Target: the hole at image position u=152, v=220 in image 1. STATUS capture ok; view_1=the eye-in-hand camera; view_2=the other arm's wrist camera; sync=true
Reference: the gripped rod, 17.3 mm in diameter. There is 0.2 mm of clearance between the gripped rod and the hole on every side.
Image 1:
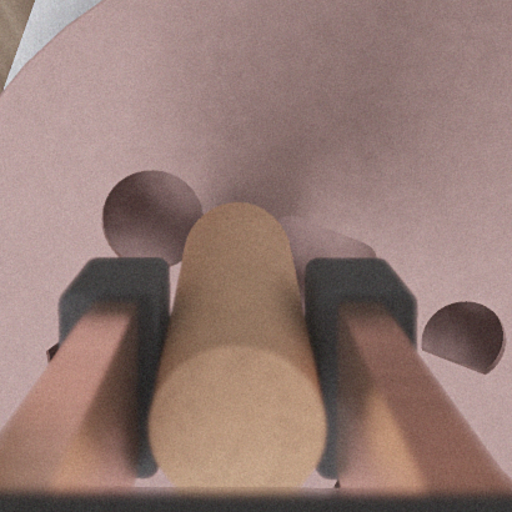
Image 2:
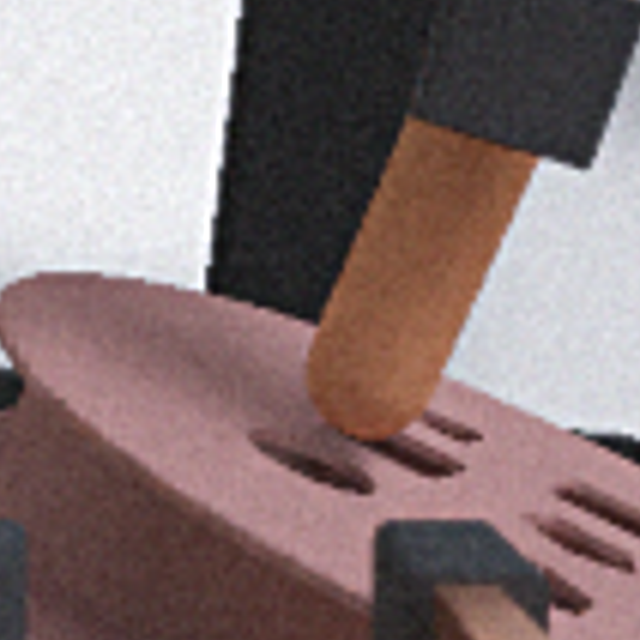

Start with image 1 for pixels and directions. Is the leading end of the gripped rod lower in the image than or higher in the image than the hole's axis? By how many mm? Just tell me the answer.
lower, 3.3 mm
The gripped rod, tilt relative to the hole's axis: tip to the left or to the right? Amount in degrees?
0°
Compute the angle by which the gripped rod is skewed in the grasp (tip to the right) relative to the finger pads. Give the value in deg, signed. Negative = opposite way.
0
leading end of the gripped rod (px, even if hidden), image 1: (237, 242)
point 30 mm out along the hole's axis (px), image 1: (134, 270)
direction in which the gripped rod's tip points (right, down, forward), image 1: [0.01, -0.18, 0.98]
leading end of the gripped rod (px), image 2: (345, 430)
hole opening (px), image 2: (311, 460)
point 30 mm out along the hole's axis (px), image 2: (410, 234)
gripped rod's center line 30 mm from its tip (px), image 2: (437, 220)
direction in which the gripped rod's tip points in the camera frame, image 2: [-0.37, 0.90, 0.23]
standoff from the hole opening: 1.9 mm
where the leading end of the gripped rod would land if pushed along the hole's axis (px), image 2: (339, 442)
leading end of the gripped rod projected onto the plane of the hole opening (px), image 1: (237, 239)
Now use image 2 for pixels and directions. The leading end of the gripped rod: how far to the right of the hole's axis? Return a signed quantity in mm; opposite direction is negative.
2.3
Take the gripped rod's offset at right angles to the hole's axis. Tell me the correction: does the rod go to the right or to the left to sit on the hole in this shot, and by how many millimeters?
To the left, 2.3 millimeters
